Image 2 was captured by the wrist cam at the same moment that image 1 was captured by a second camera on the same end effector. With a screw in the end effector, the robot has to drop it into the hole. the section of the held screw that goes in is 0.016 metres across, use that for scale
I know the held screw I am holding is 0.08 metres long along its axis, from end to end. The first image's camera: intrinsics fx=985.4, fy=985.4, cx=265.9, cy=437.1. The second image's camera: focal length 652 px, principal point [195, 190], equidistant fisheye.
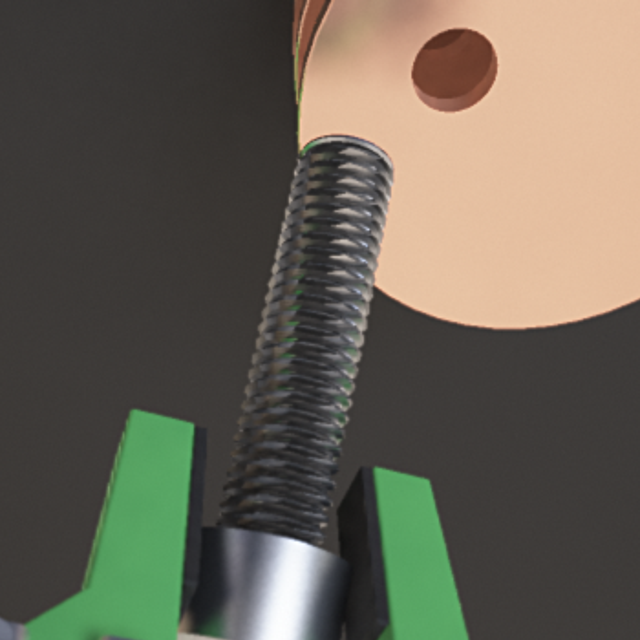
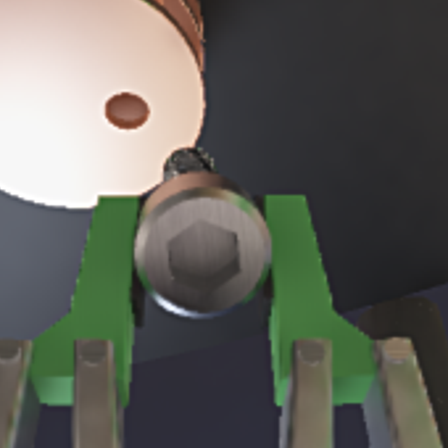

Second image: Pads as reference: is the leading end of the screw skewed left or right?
left

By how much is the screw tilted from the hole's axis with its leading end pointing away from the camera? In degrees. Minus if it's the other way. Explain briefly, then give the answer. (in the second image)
If it were straight, the screw would be seen about 41° from end-on
It's seen about 11° from end-on
Its rear end leans 41 - 11 = 30° toward the camera, so its leading end points away from the camera
Answer: 30

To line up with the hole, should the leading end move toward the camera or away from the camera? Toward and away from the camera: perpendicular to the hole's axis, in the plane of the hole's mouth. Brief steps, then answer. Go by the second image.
The second image: leading end at [188, 172], hole at [126, 111]
The first image: leading end at [347, 162], hole at [454, 71]
Let g be the gap along the axis, d the offset away from the second image's camera, and s the offset to the right in the second image
s ≈ 21.3 mm
In the second image it looks 15.2 mm out along the axis: 0.59 g + 0.8 d - 0.06 s = 15.2
In the first image it looks 6.3 mm out along the axis: 0.42 g - 0.6 d - 0.68 s = 6.3
Solving: g = 38.4 mm, d = -7.7 mm
Answer: away

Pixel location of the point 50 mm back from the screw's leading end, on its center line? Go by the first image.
[286, 455]

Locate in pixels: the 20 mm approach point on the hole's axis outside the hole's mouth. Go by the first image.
[470, 118]

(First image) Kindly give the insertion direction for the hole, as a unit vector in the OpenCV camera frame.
[0.00, -0.68, 0.73]

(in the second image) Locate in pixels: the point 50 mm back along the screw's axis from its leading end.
[196, 214]

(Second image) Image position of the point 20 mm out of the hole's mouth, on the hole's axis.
[121, 147]

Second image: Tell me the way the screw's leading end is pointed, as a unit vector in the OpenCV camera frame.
[-0.05, -0.21, 0.98]

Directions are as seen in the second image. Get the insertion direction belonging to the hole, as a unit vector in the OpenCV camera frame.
[0.00, -0.68, 0.73]

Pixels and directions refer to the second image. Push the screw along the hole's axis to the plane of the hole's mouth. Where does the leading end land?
[189, 97]

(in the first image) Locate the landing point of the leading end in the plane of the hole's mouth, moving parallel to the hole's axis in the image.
[334, 64]
